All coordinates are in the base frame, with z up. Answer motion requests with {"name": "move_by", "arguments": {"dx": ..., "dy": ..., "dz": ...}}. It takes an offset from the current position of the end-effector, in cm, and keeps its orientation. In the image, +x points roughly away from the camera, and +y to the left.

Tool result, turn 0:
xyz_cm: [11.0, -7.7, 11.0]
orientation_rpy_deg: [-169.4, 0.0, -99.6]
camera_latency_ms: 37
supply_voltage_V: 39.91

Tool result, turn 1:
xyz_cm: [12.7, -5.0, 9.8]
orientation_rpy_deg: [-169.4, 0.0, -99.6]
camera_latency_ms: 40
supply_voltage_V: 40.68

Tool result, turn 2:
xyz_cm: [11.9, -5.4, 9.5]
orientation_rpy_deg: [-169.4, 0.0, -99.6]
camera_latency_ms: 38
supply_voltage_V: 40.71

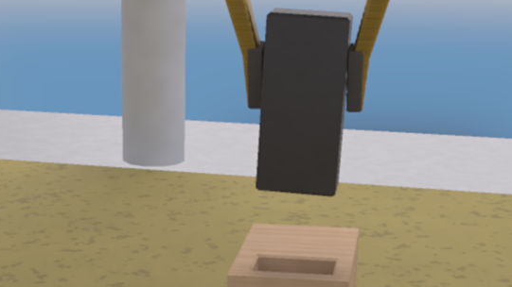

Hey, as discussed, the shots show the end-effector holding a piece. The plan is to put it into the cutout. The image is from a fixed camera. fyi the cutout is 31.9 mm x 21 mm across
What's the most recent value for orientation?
[-169.4, 0.0, -99.6]
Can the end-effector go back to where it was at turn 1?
{"name": "move_by", "arguments": {"dx": 0.8, "dy": 0.4, "dz": 0.3}}
